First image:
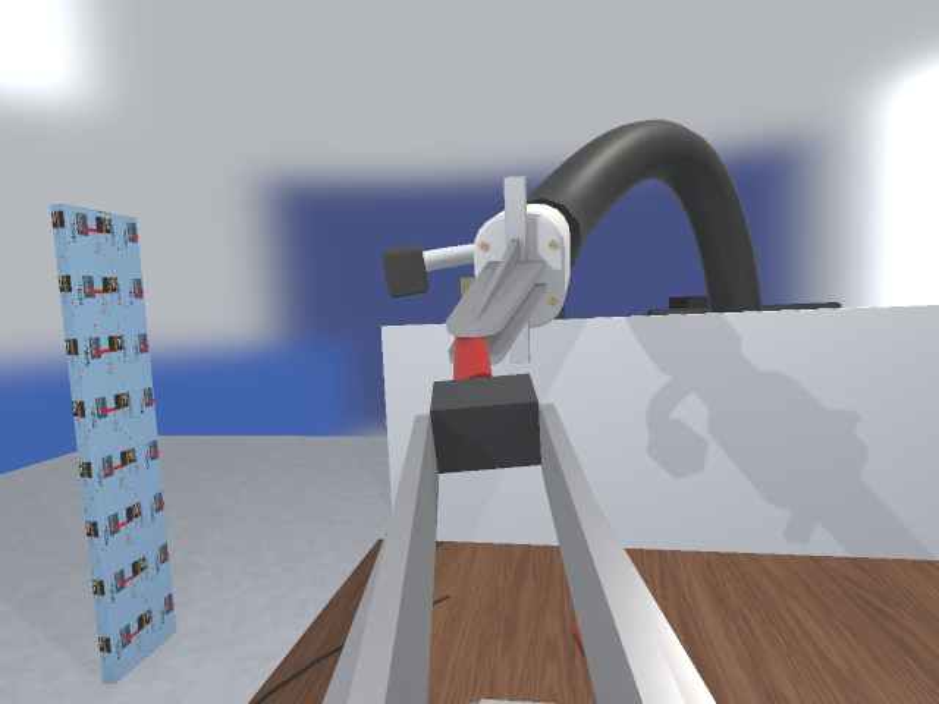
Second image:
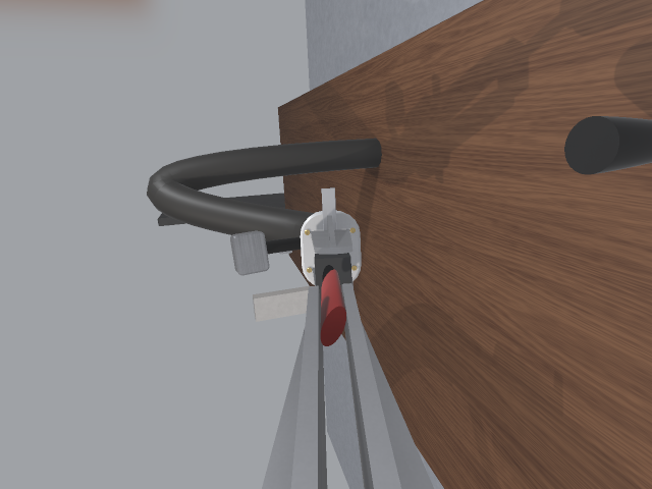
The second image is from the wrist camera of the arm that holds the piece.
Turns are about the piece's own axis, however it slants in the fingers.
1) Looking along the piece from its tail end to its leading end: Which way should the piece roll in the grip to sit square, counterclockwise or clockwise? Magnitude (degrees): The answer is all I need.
counterclockwise, 27.5°

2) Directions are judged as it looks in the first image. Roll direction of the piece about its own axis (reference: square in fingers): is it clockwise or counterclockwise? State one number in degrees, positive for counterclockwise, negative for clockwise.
+27.5
